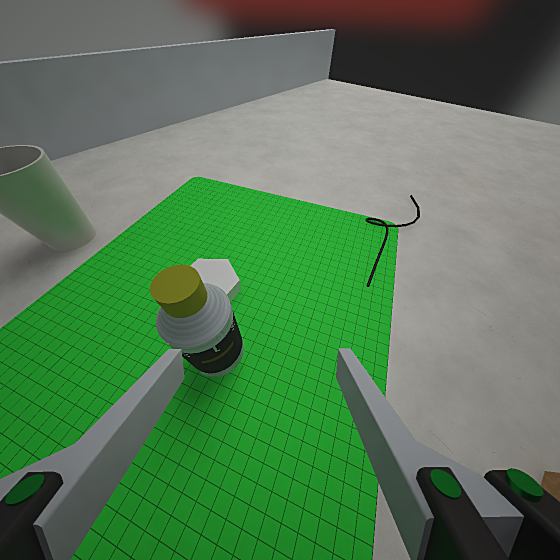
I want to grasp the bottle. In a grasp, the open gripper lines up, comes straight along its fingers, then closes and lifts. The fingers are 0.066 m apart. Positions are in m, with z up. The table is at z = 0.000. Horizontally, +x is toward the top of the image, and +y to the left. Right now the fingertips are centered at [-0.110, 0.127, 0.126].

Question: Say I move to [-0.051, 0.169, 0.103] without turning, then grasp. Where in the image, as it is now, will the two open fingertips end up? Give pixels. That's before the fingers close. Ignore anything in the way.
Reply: [157, 283] and [254, 284]

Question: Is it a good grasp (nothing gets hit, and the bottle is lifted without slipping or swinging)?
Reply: Yes

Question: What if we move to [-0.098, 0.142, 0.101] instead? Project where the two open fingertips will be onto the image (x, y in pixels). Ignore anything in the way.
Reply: [176, 354] and [295, 354]

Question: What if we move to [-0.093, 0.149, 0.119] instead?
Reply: [152, 333] and [284, 333]
